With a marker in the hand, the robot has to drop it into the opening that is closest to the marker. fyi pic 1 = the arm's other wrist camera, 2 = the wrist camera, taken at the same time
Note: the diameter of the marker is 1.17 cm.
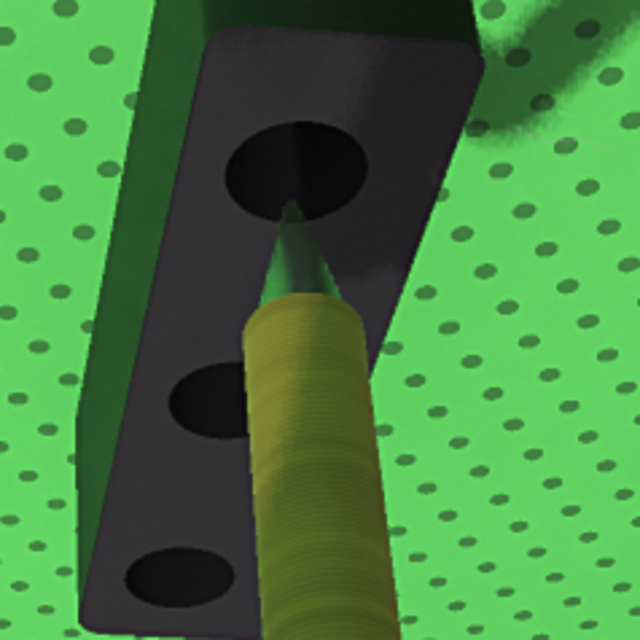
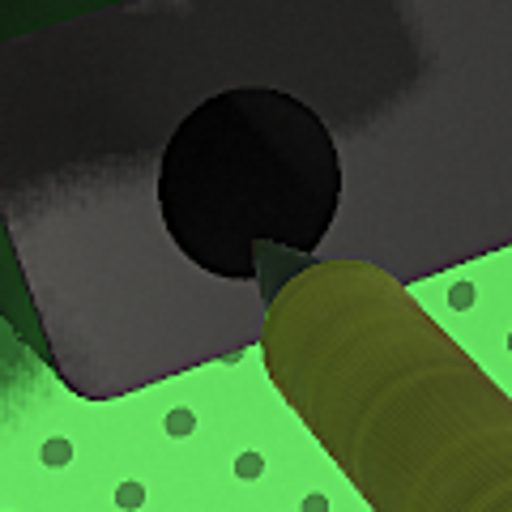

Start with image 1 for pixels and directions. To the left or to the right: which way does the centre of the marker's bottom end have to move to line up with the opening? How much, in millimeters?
Right, 0.9 mm

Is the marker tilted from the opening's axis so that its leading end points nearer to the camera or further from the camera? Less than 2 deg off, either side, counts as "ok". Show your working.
If it were straight, the marker would be seen about 46° from end-on
It's seen about 42° from end-on
Its back end leans 46 - 42 = 4° nearer to the camera, so its leading end points further from the camera
Answer: Further

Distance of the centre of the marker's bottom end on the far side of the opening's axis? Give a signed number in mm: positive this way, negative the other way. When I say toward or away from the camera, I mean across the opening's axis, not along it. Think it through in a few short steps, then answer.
Image 1: leading end at (291, 204), opening at (296, 173)
Image 2: leading end at (258, 245), opening at (251, 185)
Let g be the gap along the axis, d the offset away from image 1's camera, and s the offset to the right in image 1
s ≈ -0.9 mm
In image 1 it looks 3.1 mm out along the axis: 0.71 g + 0.7 d = 3.1
In image 2 it looks 3.3 mm across the axis (down is positive): -0.94 d - 0.33 s = 3.3
Solving: g = 7.5 mm, d = -3.2 mm
Answer: -3.2
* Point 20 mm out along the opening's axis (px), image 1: (311, 313)
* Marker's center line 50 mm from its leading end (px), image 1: (327, 587)
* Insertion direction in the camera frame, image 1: [0.00, -0.78, 0.62]
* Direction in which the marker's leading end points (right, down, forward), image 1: [0.02, -0.73, 0.68]
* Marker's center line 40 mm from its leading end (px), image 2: (443, 456)
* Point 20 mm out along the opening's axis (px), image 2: (348, 260)
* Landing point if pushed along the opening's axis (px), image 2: (224, 218)
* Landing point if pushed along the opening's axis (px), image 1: (285, 153)

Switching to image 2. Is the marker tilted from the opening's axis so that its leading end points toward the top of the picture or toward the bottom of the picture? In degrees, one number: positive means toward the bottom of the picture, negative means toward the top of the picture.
-2

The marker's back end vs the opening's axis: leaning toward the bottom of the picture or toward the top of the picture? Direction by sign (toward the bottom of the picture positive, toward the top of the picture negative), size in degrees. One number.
2
